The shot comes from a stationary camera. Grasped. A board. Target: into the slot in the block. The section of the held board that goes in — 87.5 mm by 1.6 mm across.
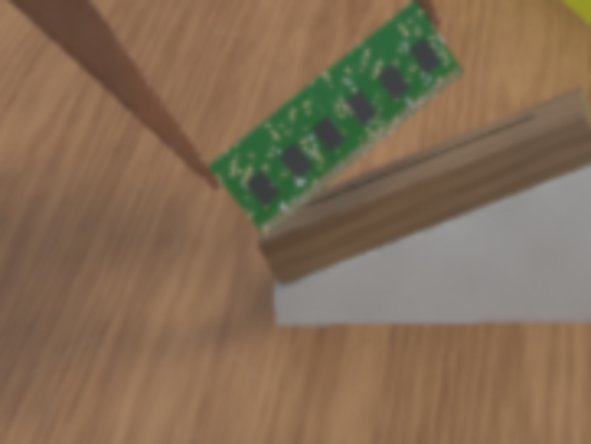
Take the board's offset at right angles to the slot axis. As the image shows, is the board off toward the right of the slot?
No

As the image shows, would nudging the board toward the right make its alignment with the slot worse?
No

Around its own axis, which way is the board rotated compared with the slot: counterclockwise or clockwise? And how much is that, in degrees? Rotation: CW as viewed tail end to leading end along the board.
counterclockwise, 24°

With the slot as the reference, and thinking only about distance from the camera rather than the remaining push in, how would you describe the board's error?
Closer to the camera than the target

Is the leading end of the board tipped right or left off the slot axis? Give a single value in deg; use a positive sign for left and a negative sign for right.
-7

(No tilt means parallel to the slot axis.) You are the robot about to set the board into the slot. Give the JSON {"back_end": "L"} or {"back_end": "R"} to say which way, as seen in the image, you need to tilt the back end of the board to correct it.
{"back_end": "R"}

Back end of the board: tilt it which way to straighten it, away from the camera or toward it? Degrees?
Away from the camera, 9°

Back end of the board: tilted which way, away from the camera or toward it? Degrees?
Toward the camera, 9°
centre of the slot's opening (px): (419, 161)
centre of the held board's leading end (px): (365, 152)
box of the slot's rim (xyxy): [311, 115, 530, 206]
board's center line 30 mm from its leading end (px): (321, 92)
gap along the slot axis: 20.0 mm
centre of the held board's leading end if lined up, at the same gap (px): (395, 115)
